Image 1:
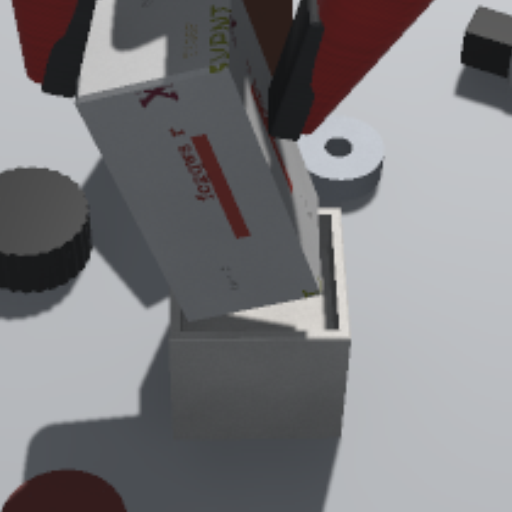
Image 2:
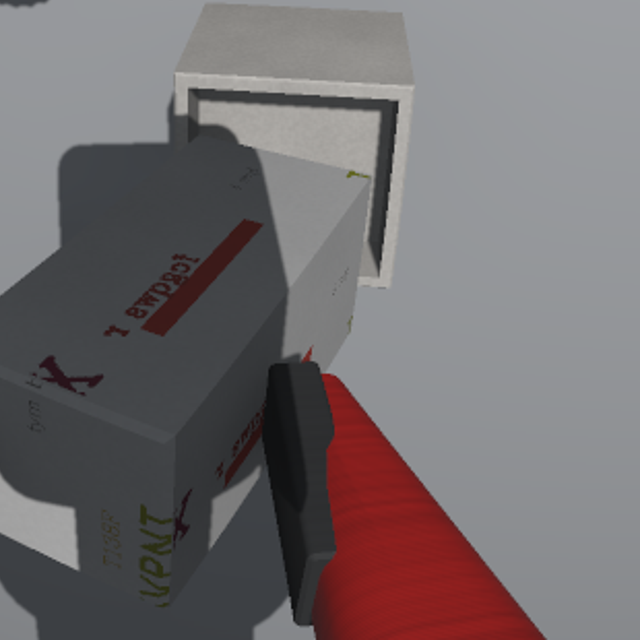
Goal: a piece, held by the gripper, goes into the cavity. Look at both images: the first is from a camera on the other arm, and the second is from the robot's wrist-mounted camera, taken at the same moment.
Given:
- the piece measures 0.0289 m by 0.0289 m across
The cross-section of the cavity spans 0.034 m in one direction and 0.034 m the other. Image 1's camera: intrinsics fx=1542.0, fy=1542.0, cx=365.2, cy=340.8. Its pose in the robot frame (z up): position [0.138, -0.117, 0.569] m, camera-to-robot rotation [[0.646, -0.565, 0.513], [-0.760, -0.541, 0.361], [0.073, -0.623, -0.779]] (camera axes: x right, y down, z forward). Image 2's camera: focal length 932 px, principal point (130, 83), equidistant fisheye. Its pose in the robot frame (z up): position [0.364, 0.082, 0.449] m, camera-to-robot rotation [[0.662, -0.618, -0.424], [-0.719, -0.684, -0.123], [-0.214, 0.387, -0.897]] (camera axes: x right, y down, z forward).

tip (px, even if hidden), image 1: (255, 260)
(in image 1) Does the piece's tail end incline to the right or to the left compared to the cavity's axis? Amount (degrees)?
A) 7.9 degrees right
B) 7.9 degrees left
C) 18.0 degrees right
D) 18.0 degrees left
D
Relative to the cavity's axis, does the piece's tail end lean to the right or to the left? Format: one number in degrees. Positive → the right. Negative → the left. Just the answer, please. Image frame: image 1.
-18.0
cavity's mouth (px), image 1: (258, 270)
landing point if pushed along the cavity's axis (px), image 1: (254, 284)
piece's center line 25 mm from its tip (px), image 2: (210, 311)
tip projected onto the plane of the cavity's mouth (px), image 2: (282, 207)
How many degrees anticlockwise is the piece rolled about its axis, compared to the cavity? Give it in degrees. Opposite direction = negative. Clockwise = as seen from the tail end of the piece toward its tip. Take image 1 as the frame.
-1.1
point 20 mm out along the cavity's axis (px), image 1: (260, 208)
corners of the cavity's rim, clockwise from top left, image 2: (188, 87), (399, 100), (379, 277), (188, 263)
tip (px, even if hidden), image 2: (278, 232)
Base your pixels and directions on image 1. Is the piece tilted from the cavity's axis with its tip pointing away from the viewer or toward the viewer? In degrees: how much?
1.0 degrees toward
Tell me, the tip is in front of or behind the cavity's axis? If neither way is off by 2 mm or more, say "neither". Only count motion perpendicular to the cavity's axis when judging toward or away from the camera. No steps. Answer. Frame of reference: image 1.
in front
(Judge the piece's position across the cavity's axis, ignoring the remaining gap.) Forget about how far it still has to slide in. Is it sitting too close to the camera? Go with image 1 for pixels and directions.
Yes
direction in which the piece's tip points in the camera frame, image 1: [0.24, 0.61, 0.75]
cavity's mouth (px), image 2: (288, 187)
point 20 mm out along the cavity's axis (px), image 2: (279, 252)
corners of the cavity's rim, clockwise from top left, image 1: (181, 214), (330, 214), (339, 330), (180, 331)
